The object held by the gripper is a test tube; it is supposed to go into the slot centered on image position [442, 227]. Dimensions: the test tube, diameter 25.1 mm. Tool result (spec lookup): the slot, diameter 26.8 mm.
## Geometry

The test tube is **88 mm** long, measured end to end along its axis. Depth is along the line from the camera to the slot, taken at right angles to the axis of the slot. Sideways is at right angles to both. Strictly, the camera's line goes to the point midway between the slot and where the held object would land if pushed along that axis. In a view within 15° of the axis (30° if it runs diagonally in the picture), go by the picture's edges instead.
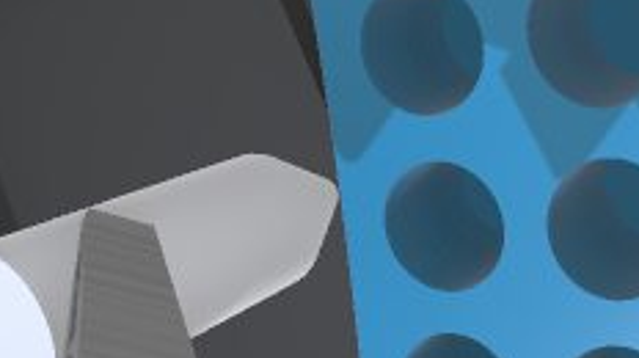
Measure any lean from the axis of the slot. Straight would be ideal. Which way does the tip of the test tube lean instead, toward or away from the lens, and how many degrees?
Away from the lens, 2°

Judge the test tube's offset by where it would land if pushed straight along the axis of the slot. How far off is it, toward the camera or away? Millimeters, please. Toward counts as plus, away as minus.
-14 mm

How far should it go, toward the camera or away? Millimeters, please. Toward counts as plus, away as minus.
+14 mm

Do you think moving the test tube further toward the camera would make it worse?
No

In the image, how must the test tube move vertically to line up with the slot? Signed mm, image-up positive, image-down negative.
-17 mm

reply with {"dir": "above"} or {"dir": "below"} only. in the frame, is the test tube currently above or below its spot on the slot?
{"dir": "above"}

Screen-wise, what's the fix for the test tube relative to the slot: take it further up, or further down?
Take it further down on the screen.
